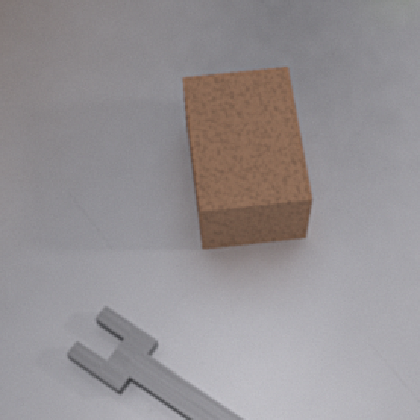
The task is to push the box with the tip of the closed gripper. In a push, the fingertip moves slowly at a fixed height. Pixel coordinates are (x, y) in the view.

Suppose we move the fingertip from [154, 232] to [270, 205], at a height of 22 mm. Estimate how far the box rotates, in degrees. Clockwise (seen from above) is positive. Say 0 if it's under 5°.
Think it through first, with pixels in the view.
In the view, it goes mostly right.
The center of mass is at [245, 158]. Projected to the push's height, it's at [244, 164].
The push's line passes below the center of mass.
Pushing right, below the center of mass, turns it counterclockwise.
Answer: -25
